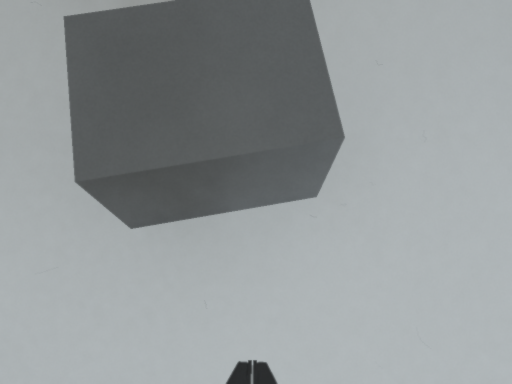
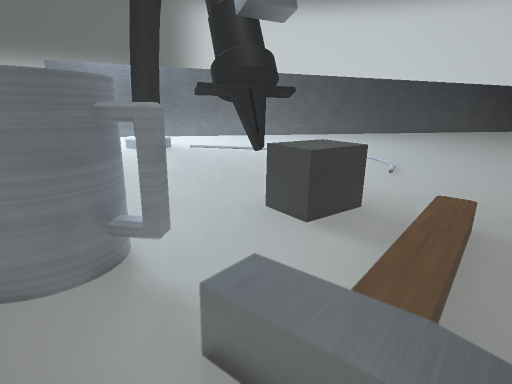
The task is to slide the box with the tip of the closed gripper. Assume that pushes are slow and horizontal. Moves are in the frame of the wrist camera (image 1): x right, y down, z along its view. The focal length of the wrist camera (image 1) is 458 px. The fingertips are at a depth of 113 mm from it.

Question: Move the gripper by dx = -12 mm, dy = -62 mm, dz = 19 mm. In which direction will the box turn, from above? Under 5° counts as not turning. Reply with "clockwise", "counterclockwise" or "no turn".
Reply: no turn

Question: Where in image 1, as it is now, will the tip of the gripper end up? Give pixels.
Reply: [209, 138]

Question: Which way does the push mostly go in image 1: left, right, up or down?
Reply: up

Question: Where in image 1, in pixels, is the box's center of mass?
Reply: [208, 119]

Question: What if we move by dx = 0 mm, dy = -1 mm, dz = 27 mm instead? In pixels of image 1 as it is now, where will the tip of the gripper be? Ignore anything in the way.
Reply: [252, 341]
